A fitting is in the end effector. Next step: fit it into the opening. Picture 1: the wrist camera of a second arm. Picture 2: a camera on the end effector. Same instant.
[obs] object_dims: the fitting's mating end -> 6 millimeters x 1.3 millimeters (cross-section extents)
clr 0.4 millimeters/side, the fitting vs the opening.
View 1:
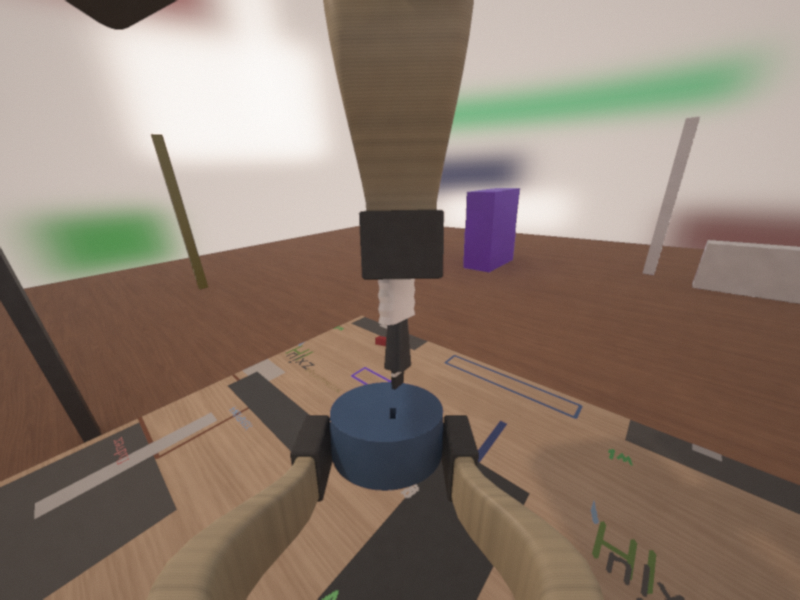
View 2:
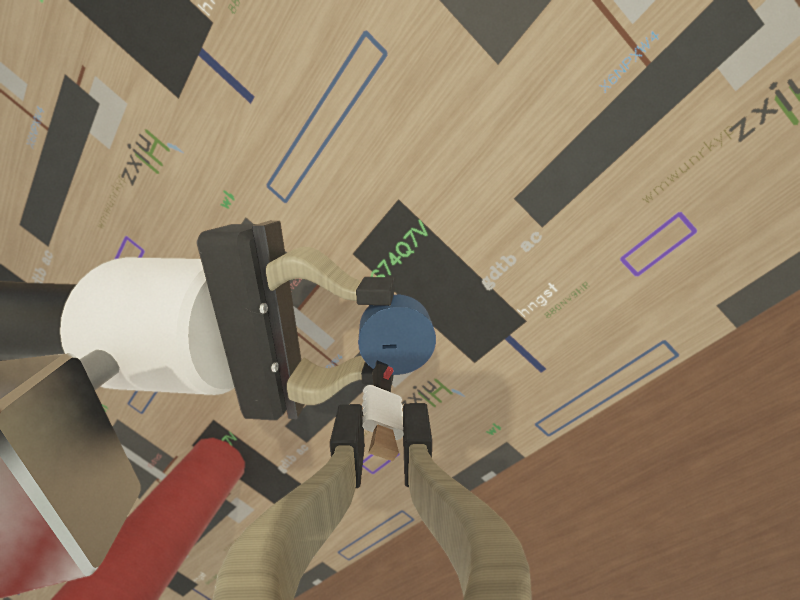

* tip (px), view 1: [397, 385]
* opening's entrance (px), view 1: [393, 412]
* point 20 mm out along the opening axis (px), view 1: [392, 355]
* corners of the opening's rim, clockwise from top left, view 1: [390, 407], [396, 407], [396, 418], [389, 418]
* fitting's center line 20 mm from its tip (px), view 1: [397, 324]
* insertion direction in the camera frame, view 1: [0.00, 0.98, 0.17]
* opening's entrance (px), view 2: [389, 346]
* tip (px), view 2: [382, 363]
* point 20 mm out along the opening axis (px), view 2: [391, 371]
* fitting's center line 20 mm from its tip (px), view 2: [382, 392]
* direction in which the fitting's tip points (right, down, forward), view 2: [-0.07, -0.38, 0.92]
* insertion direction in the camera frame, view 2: [-0.08, -0.38, 0.92]
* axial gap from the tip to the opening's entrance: 11.5 mm
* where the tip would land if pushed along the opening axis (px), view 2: [381, 350]
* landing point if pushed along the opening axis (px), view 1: [397, 419]
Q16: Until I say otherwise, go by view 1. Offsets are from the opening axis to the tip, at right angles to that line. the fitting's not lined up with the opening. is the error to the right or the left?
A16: to the right
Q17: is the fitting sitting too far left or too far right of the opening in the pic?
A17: too far right
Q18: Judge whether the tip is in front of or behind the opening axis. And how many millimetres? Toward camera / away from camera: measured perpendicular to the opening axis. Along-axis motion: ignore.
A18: 4.0 mm in front
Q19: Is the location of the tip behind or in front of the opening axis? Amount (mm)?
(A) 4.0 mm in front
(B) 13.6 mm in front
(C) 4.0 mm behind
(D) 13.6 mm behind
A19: A
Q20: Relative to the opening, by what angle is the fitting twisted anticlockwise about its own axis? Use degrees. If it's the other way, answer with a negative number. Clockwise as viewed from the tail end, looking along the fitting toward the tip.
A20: -28
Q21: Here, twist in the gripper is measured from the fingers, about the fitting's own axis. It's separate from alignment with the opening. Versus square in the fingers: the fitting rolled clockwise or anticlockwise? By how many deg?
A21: 29° clockwise
